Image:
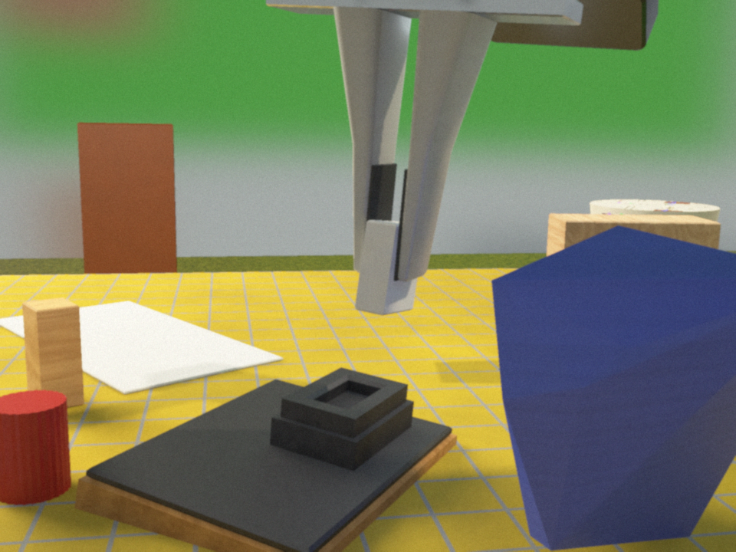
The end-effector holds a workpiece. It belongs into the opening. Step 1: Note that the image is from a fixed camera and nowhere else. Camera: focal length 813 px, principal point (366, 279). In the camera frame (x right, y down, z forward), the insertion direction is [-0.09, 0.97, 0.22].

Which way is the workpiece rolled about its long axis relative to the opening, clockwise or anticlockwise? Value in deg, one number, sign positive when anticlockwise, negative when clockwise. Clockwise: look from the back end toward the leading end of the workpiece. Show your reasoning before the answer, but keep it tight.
Across its leading end, its midline runs from (372, 307) to (396, 312)
Matched to the opening, that would run from (372, 307) to (396, 312)
So it's rolled about 0°
Final answer: 0
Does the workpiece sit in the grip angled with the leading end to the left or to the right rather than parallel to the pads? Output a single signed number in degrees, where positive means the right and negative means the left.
0
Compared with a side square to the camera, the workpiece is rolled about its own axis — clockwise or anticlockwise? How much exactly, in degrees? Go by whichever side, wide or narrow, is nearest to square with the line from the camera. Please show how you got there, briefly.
Across its leading end, its midline runs from (372, 307) to (396, 312)
Square to the camera, that would run from (370, 308) to (397, 312)
So it's rolled about 24° clockwise
Final answer: 24° clockwise
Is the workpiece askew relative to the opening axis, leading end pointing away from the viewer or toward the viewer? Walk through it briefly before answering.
If it were straight, the workpiece would be seen about 75° from end-on
It's seen about 81° from end-on
Its back end leans 81 - 75 = 6° away from the viewer, so its leading end points toward the viewer
Final answer: Toward
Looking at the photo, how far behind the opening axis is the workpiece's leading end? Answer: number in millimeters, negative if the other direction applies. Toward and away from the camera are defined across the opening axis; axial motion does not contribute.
-1.0
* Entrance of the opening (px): (347, 391)
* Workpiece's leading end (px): (384, 310)
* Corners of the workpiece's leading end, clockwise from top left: (357, 310), (386, 305), (410, 310), (382, 315)
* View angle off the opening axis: 69°
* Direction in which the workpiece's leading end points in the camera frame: [-0.14, 0.98, 0.11]
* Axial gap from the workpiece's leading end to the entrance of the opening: 28.4 mm
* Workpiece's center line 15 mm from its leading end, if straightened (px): (388, 263)
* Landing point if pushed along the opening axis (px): (376, 394)
